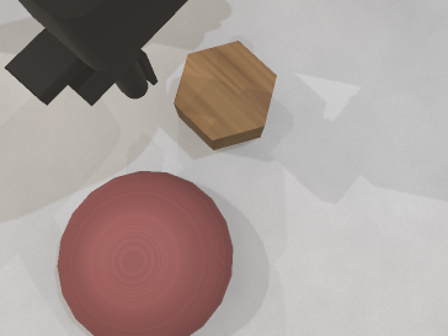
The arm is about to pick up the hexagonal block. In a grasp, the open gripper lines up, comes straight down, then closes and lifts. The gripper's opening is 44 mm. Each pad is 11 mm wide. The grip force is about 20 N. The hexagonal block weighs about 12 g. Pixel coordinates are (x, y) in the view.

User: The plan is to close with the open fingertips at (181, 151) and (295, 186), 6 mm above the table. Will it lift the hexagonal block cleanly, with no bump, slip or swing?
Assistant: No
